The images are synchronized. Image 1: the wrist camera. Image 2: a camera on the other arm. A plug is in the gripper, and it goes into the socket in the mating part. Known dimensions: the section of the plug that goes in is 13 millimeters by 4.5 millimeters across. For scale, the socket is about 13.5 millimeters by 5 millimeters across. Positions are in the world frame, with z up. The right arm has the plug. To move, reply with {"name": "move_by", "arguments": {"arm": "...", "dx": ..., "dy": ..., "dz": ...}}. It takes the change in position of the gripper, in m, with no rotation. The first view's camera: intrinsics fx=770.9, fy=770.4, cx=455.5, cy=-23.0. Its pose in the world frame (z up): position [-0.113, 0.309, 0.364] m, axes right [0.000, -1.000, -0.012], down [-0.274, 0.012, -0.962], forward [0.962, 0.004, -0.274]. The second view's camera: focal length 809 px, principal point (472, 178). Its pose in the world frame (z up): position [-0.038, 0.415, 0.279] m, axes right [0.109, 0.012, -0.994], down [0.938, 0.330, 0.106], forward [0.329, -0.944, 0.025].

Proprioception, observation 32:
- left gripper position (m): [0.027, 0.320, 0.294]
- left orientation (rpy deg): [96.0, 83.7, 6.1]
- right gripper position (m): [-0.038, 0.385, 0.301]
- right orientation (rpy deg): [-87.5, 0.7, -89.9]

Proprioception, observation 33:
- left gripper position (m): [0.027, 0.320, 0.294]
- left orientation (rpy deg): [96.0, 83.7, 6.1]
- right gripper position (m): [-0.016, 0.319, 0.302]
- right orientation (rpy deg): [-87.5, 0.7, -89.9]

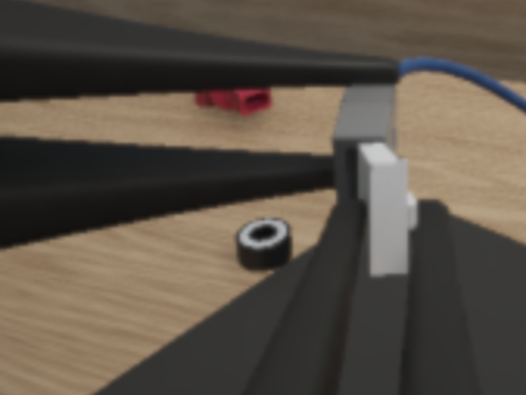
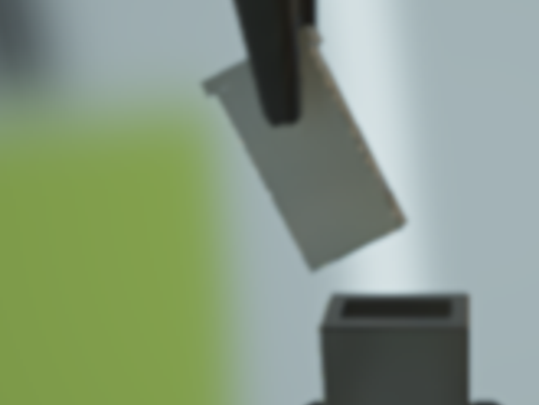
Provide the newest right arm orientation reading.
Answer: [-87.5, 0.7, -89.9]

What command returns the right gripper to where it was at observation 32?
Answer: {"name": "move_by", "arguments": {"arm": "right", "dx": -0.022, "dy": 0.066, "dz": -0.001}}

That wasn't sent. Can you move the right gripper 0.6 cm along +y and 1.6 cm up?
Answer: {"name": "move_by", "arguments": {"arm": "right", "dx": 0.000, "dy": 0.006, "dz": 0.016}}
